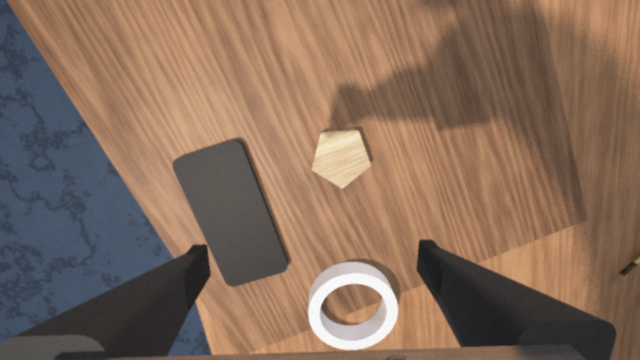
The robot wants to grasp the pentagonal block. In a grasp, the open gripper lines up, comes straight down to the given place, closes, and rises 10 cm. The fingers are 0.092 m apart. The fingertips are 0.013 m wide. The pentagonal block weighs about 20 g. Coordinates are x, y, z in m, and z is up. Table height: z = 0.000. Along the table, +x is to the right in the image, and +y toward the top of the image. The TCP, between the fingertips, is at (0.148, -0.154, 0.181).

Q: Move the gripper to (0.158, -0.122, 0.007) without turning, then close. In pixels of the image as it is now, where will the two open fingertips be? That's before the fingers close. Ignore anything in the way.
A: (276, 139) and (367, 138)

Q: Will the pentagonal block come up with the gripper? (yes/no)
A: yes
